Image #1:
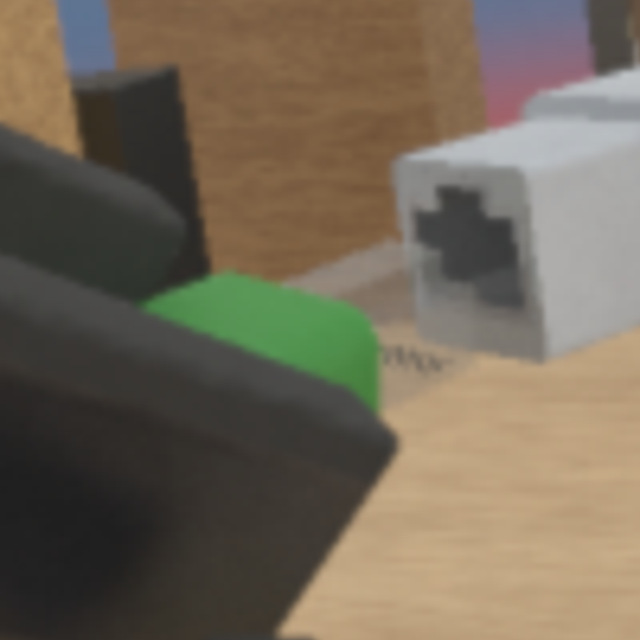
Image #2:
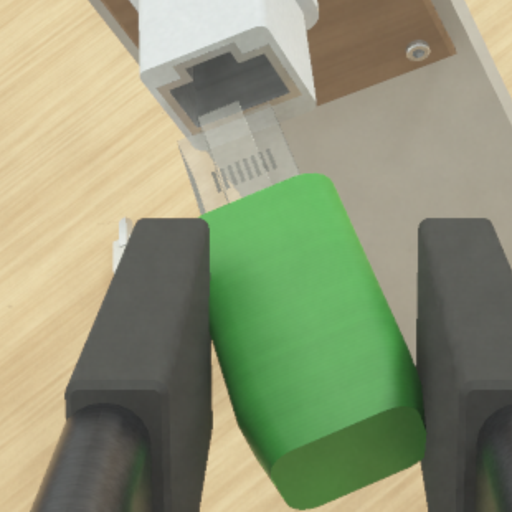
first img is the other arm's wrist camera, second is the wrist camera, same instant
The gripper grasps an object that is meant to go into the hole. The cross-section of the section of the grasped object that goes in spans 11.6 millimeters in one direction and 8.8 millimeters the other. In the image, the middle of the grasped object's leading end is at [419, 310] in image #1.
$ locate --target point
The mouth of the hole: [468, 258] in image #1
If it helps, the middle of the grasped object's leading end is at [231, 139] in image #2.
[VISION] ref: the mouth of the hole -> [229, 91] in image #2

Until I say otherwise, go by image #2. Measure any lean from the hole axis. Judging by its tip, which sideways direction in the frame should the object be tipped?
Right
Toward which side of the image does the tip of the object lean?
Left
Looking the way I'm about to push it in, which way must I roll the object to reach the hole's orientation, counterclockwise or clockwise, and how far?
Counterclockwise, 10°.
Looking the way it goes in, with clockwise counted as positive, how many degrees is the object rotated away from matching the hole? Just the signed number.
+10
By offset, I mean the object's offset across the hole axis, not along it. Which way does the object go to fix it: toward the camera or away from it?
Toward the camera, 3.7 mm.
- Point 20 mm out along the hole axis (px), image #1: [265, 326]
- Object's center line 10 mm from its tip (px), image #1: [338, 346]
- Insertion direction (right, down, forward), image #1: [0.73, -0.28, 0.62]
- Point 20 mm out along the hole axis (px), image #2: [240, 225]
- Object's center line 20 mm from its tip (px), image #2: [277, 262]
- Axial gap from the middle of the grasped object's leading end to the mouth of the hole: 4.3 mm
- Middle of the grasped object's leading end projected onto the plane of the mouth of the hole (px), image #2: [229, 113]
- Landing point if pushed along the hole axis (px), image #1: [460, 296]
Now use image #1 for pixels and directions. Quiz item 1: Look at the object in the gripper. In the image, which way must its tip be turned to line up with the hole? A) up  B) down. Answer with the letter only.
B
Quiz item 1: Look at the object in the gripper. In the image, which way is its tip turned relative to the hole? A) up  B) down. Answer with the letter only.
A
